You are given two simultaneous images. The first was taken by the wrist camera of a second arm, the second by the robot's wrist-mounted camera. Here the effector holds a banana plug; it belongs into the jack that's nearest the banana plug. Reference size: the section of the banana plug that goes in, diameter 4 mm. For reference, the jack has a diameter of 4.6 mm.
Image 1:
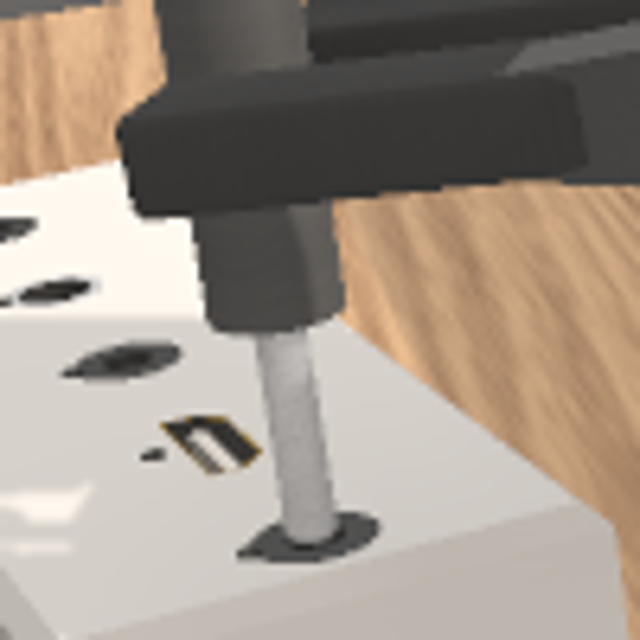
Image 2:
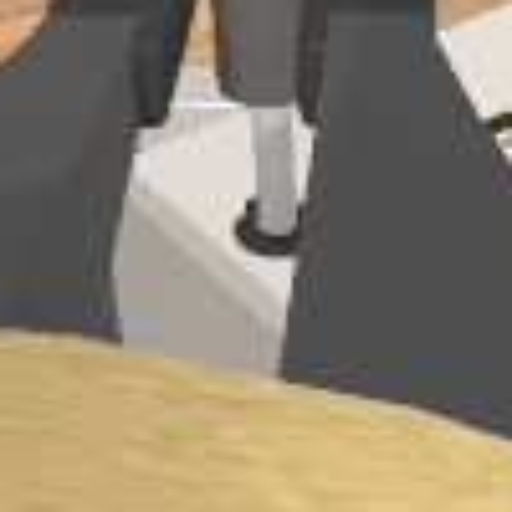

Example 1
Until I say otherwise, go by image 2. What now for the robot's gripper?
It's lined up and straight, so slide it straight in.
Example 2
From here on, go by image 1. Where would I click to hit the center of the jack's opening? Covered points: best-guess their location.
[315, 537]
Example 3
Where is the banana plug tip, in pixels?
[313, 537]
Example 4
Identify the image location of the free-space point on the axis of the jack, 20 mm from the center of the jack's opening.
[274, 286]
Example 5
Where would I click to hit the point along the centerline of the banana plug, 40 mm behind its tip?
[230, 20]
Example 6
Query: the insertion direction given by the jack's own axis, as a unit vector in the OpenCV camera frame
[0.12, 0.93, 0.35]
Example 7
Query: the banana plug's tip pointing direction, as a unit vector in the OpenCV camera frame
[0.11, 0.93, 0.35]
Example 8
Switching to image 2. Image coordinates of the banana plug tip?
[278, 228]
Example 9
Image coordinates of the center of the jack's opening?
[281, 229]
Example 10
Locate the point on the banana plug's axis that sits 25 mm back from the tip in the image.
[265, 17]
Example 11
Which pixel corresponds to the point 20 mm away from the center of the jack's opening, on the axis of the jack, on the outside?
[271, 63]
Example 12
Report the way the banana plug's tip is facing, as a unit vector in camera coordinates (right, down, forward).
[0.01, 0.89, 0.46]
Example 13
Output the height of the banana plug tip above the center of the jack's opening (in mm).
0.2 mm
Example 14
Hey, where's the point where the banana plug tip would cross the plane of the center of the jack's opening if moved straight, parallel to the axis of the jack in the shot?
[279, 229]
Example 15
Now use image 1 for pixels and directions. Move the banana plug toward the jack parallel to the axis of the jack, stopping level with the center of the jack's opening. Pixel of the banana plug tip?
[313, 539]
